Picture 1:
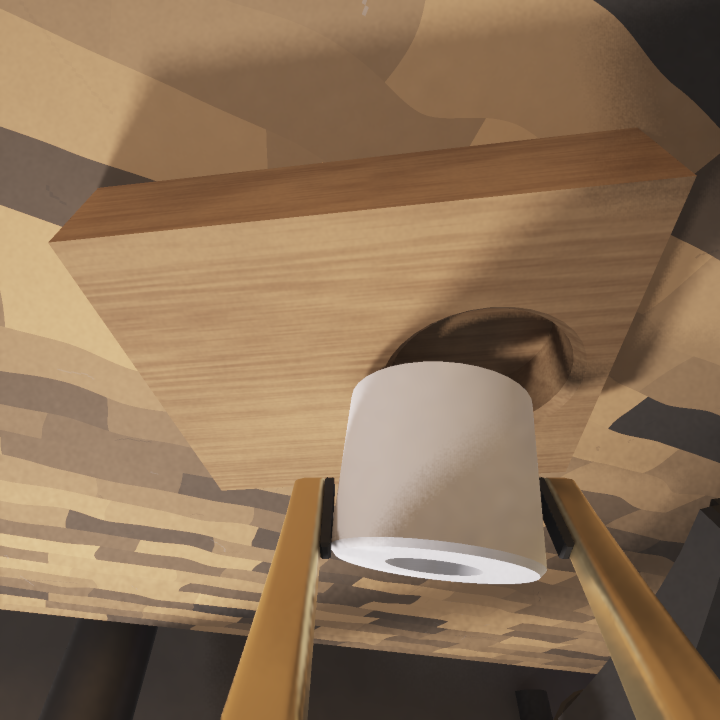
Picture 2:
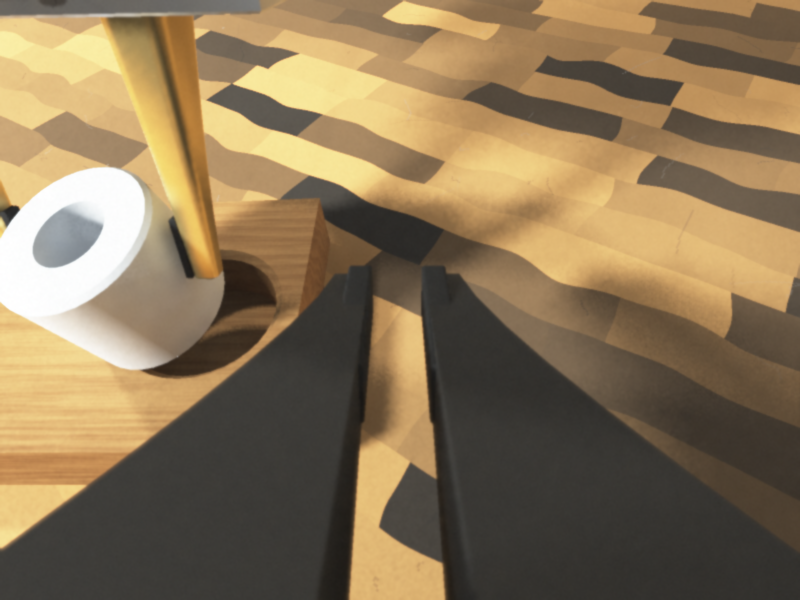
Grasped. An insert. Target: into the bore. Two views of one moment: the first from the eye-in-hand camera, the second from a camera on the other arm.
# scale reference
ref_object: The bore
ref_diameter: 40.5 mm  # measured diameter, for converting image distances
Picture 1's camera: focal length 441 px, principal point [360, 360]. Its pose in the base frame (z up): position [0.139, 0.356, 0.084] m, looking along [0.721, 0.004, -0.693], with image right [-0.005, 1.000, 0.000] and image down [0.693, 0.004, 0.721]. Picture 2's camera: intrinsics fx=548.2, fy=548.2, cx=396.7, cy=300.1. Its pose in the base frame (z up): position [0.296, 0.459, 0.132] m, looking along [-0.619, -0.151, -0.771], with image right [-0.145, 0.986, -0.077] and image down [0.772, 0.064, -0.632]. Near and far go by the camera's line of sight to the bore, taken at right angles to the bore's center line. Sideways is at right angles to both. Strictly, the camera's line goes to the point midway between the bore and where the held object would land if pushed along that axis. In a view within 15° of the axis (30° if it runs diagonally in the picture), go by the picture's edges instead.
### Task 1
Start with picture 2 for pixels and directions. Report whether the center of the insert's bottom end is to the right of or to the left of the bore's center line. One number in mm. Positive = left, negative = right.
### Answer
8.4
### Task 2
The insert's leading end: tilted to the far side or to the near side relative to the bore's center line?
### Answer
Far side
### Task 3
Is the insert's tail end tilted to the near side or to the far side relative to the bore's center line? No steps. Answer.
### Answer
Near side
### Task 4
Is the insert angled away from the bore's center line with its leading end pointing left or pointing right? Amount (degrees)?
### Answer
Right, 14°
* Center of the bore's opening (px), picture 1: [480, 384]
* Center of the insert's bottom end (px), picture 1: [438, 408]
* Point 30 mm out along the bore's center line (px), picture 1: [512, 514]
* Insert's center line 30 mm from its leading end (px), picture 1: [433, 555]
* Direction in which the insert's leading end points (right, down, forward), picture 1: [0.12, -0.84, 0.52]
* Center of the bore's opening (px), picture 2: [200, 308]
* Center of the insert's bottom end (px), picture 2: [157, 301]
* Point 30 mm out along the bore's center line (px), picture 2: [154, 227]
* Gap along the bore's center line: 4.8 mm
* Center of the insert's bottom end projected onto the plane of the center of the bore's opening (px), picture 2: [165, 312]
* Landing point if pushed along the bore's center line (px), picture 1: [436, 391]
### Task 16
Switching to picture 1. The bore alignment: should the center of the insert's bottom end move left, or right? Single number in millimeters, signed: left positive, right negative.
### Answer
-9.8
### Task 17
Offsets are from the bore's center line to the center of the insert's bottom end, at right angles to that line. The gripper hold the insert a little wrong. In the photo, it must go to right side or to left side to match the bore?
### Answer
Right side
